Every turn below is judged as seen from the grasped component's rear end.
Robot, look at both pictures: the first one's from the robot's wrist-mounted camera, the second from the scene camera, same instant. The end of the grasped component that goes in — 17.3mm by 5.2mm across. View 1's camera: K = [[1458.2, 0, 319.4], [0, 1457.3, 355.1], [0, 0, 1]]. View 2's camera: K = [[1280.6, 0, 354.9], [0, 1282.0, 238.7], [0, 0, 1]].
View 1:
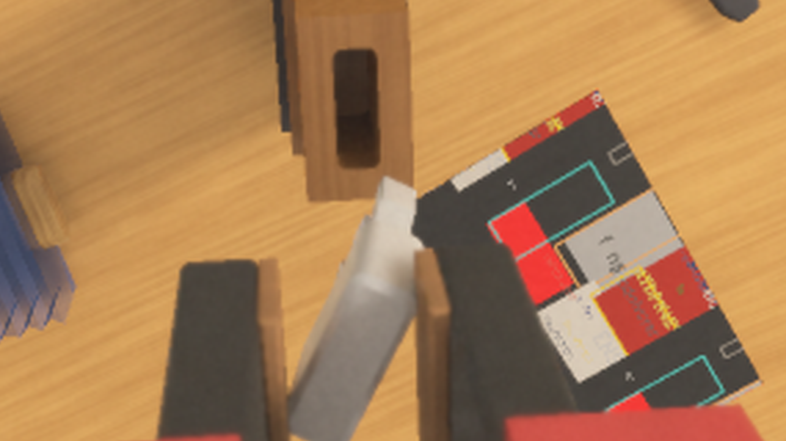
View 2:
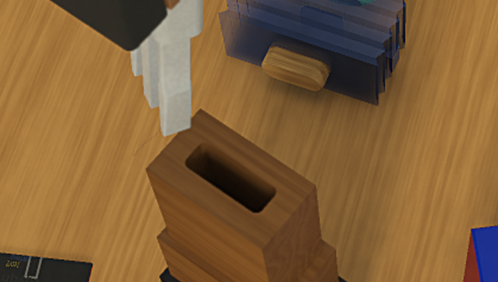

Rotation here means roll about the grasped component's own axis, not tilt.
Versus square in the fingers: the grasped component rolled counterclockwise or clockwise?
clockwise
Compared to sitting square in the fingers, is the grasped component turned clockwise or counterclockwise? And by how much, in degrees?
28 deg clockwise
